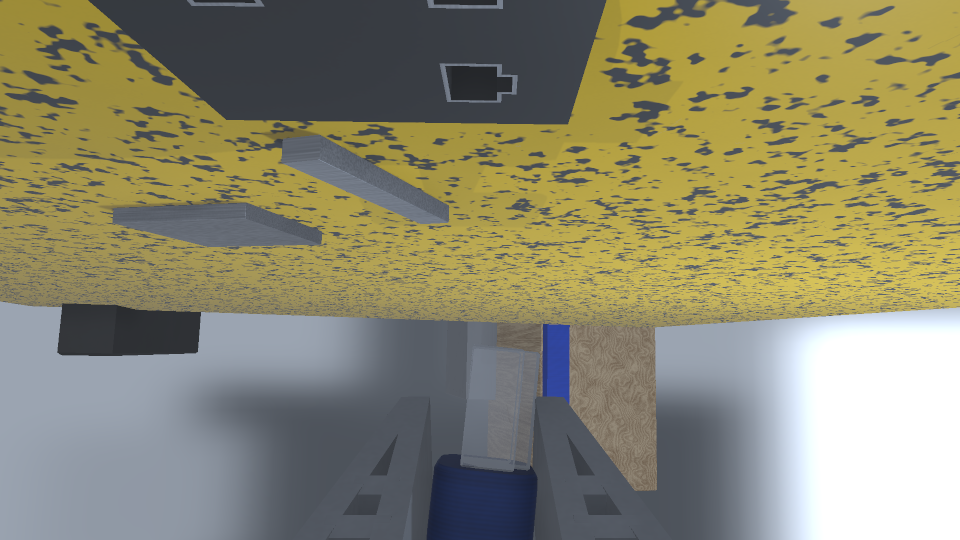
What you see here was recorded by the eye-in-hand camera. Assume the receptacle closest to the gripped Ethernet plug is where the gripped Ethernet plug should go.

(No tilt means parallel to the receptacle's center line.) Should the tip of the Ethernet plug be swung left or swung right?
It should be swung left.

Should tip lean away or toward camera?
toward

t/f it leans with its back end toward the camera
true

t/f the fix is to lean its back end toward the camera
false

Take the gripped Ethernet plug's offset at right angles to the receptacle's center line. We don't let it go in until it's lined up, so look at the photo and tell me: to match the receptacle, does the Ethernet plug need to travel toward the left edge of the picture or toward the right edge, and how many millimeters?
Toward the left edge, 4.3 mm
